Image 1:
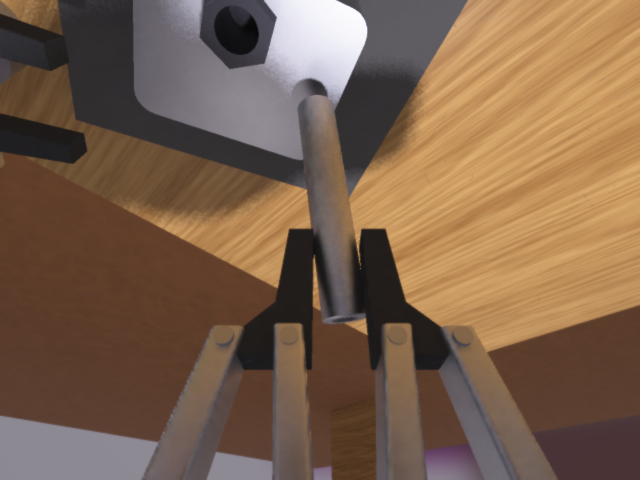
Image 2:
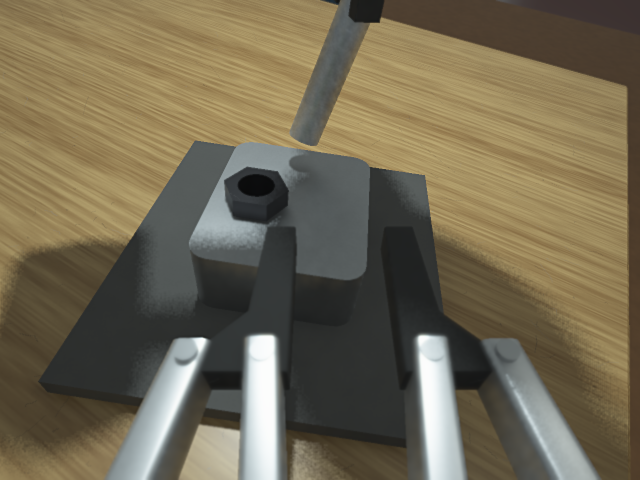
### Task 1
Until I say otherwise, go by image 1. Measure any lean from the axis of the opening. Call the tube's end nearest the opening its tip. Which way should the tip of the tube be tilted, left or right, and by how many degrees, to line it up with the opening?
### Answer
Right, 12 degrees
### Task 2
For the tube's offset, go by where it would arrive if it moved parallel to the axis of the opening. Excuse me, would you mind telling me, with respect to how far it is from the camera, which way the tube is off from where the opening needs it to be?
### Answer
Too far from the camera
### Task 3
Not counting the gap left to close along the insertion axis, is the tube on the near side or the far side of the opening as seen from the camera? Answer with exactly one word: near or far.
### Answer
far
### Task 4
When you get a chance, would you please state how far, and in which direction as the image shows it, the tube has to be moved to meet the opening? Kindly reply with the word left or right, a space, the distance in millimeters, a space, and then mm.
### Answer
left 31.7 mm
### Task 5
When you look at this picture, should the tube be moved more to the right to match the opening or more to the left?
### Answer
left
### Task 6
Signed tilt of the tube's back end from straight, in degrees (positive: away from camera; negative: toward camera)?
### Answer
+18°
